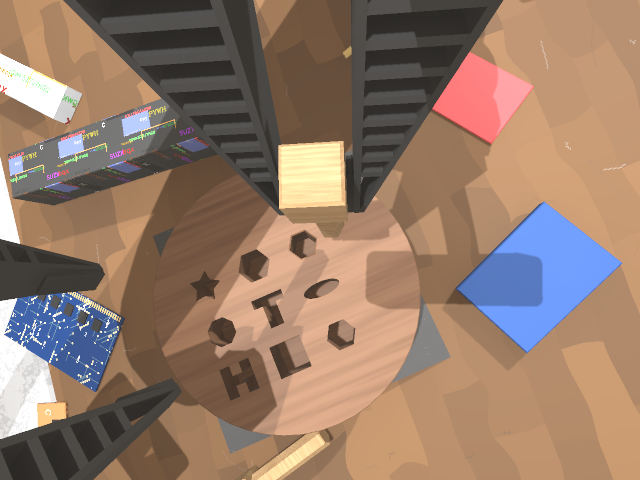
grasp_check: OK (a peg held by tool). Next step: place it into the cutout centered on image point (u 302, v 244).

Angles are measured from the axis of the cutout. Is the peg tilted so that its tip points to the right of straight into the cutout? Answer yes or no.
yes
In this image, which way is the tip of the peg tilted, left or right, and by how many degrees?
Right, 2.1 degrees
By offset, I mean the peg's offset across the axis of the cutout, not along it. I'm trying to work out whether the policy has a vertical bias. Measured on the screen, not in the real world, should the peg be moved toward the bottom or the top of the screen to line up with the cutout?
Bottom
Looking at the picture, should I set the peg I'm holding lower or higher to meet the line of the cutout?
lower
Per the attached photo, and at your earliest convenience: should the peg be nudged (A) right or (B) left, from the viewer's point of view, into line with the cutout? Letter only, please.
B
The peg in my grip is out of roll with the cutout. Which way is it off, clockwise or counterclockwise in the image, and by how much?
Clockwise, by 21.9°.
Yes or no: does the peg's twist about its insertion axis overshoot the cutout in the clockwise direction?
Yes
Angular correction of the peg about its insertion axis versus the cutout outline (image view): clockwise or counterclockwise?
counterclockwise
